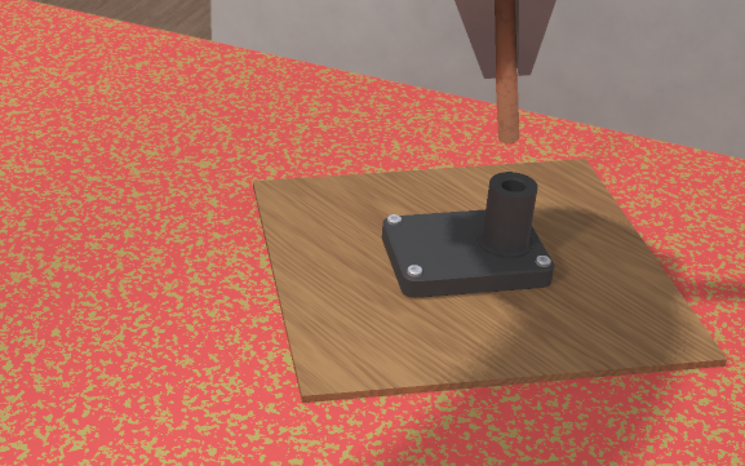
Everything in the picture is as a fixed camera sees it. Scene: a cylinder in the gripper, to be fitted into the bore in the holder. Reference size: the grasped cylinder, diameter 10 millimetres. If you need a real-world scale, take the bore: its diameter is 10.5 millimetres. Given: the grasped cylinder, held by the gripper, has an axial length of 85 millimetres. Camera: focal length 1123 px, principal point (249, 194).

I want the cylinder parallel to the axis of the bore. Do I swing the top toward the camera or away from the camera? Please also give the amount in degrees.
Away, 4 degrees
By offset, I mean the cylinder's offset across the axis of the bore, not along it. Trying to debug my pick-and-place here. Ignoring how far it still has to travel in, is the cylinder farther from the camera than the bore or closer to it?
Farther
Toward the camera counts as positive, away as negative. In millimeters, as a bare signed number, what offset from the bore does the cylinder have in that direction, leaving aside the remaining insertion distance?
-35.3
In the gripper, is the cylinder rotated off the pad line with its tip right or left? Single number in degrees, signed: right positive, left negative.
0
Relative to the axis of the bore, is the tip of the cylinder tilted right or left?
Right
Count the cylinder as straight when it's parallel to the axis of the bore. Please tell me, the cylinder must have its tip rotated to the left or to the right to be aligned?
To the left.
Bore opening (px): (513, 184)
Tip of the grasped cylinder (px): (508, 139)
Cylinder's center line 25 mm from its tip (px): (507, 95)
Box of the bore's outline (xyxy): [502, 178, 525, 190]
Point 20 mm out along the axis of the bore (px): (519, 146)
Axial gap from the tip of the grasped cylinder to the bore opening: 2.6 mm
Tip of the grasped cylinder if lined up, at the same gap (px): (514, 179)
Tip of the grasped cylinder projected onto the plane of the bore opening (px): (508, 144)
